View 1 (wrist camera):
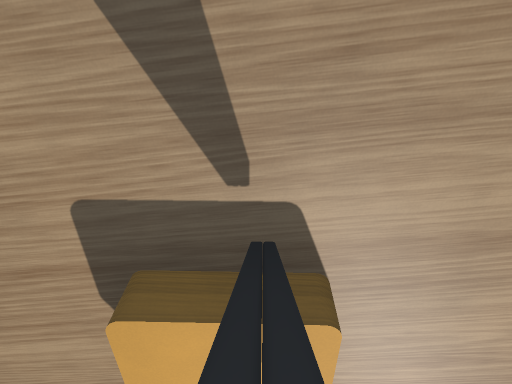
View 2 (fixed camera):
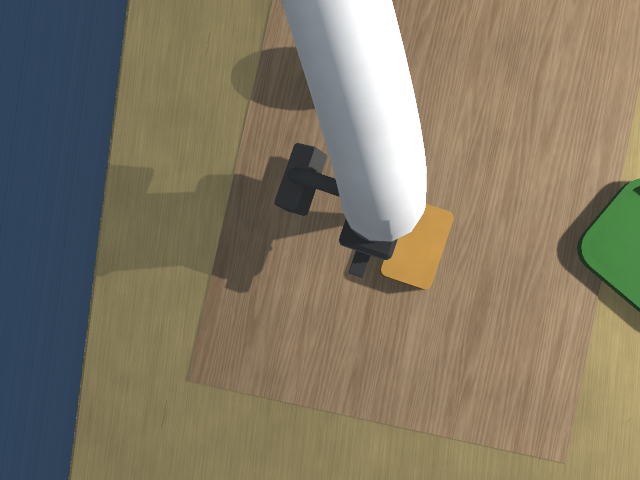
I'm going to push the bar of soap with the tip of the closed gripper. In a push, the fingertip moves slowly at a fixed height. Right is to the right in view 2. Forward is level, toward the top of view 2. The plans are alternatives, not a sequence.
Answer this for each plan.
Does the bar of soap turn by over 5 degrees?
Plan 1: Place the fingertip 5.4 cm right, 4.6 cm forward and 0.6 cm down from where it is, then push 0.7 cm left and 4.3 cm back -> No
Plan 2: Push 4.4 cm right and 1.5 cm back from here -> Yes
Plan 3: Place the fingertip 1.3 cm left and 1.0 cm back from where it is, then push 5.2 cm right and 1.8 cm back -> No
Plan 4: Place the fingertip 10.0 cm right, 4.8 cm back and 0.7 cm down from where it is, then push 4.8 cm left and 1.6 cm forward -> No
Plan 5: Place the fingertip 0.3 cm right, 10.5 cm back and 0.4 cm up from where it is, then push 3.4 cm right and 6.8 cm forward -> No
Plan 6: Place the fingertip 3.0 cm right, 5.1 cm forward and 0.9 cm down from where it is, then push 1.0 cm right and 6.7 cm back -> No
